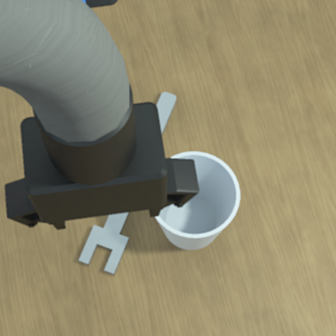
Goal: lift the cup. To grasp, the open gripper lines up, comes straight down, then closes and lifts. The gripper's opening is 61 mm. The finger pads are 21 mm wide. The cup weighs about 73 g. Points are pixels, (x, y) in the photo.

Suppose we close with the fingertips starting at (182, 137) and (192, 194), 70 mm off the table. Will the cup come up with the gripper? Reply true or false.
true
